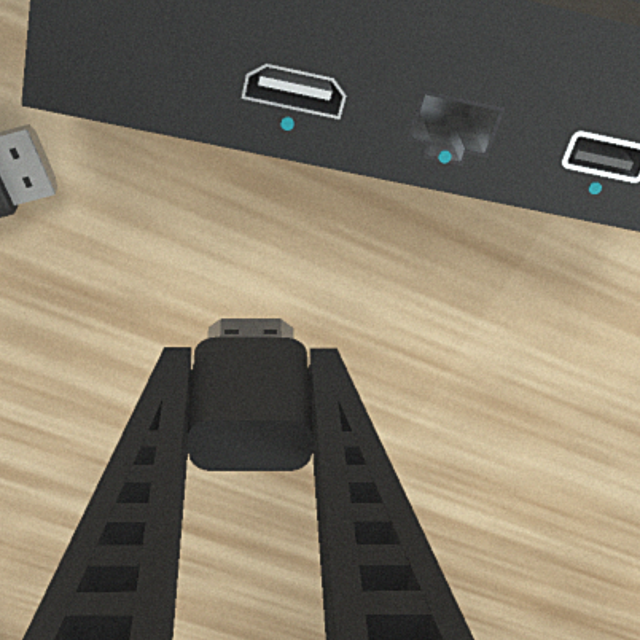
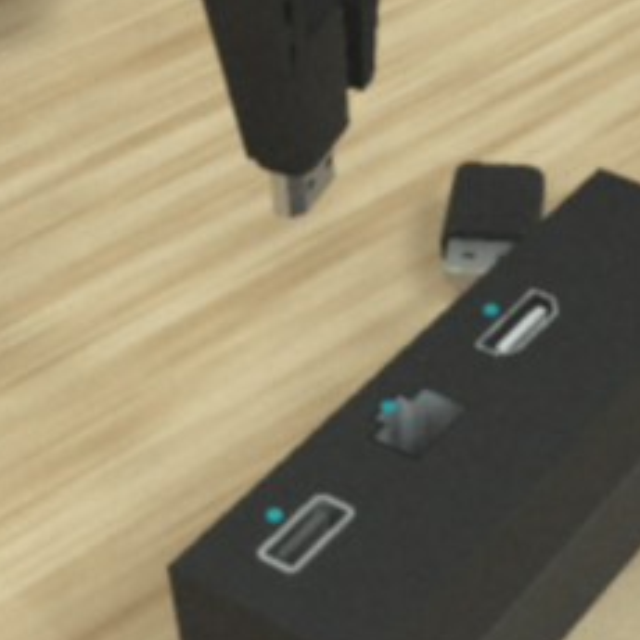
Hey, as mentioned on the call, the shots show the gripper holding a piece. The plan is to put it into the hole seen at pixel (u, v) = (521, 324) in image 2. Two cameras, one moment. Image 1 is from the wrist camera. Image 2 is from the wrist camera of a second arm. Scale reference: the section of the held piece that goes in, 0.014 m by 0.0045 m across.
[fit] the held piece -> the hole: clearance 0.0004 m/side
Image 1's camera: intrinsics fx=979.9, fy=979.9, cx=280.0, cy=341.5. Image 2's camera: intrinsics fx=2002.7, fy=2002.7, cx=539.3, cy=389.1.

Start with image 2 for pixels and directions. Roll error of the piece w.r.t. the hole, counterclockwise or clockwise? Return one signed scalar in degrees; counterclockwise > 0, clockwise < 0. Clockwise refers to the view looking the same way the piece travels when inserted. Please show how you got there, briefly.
Across its tip, its midline runs from (294, 190) to (321, 196)
Matched to the hole, that would run from (296, 188) to (319, 198)
So it's rolled about 12° counterclockwise
So: 12
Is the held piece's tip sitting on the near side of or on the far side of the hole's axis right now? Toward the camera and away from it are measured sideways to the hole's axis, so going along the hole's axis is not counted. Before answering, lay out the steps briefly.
Image 2: tip at (308, 193), hole at (521, 324)
Image 1: tip at (250, 329), hole at (295, 90)
Let g be the gap along the axis, d the offset away from image 2's camera, and s the offset to the right in image 2
s ≈ -30.8 mm
In image 2 it looks 19.9 mm out along the axis: 0.77 g + 0.64 d + 0.04 s = 19.9
In image 1 it looks -11.4 mm across the axis (right is positive): -0.95 d - 0.31 s = -11.4
Solving: g = 9.1 mm, d = 22.1 mm
So: Far side
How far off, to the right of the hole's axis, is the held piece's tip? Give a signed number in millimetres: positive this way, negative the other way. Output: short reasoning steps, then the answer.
Tip at (308, 193), hole at (521, 324)
Gap along the axis ≈ 9.3 mm
Pushed straight in, it lands at (312, 242)
Its miss has a component of 204.5 px left
Scale that way ≈ 6.63 px/mm
Offset = 204.5 / 6.63 = 30.8 mm
So: -30.8
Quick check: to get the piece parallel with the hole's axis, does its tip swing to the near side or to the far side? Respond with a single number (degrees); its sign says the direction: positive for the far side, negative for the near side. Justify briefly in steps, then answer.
Tip at (308, 193)
10 mm back along its center line: (303, 138)
If it were straight, that would be at (303, 138)
The difference has a component of 0.0 px to the near side
At about 3.82 px/mm, that's 0.0 / 3.82 = 0.0 mm
Its tail end leans asin(0.0 / 10) = 0° that way
So: 0
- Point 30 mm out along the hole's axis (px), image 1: (303, 171)
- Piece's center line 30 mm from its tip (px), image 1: (250, 445)
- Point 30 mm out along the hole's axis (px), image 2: (520, 155)
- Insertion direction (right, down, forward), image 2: [0.00, 0.75, 0.66]
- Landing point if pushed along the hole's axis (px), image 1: (251, 299)
